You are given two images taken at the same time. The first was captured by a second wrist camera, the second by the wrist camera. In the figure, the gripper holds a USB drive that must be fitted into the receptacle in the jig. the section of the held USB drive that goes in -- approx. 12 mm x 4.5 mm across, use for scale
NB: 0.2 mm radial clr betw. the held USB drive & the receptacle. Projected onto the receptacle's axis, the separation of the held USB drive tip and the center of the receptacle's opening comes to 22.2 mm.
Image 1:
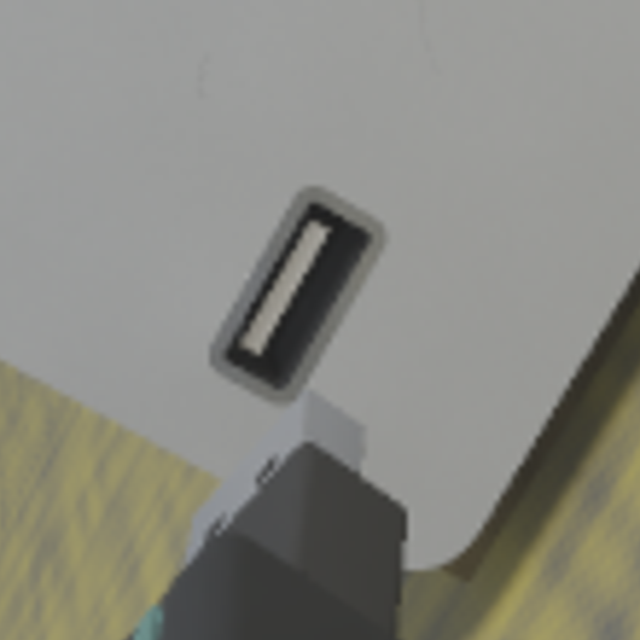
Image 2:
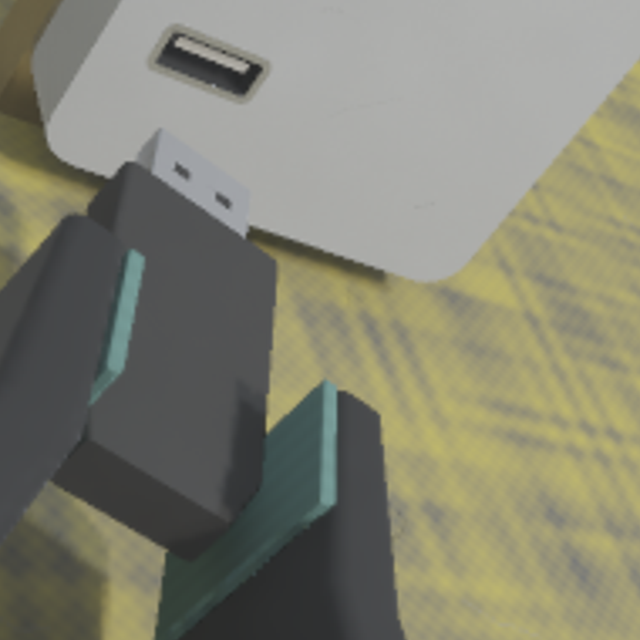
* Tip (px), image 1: (278, 472)
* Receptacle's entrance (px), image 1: (297, 297)
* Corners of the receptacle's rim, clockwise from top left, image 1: (311, 198), (374, 235), (283, 393), (220, 358)
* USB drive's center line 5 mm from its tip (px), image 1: (271, 515)
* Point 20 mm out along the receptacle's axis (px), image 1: (323, 363)
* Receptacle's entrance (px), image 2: (209, 64)
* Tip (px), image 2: (194, 172)
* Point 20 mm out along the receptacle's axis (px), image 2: (246, 174)
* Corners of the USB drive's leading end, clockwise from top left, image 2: (160, 125), (252, 190), (226, 217), (135, 154)
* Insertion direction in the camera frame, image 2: [-0.26, -0.74, 0.63]
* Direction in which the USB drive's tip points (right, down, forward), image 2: [0.00, -0.63, 0.77]
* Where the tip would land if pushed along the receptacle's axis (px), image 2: (157, 48)
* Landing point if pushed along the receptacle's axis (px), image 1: (254, 387)

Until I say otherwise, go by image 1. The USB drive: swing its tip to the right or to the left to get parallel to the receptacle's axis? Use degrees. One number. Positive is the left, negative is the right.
9

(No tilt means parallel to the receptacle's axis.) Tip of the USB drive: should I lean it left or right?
Left.

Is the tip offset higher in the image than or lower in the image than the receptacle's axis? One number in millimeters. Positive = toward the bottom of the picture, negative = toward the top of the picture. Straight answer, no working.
6.1

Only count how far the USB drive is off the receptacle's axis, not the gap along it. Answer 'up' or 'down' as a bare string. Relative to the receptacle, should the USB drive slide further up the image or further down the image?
up

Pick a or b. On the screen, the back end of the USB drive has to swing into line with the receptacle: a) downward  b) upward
b

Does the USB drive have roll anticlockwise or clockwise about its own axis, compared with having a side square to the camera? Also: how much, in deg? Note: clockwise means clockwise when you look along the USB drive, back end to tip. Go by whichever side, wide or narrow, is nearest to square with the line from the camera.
Clockwise, 29°

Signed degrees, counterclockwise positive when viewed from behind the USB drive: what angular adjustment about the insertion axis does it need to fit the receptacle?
+7

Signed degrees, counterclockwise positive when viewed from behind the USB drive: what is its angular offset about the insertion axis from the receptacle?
-7
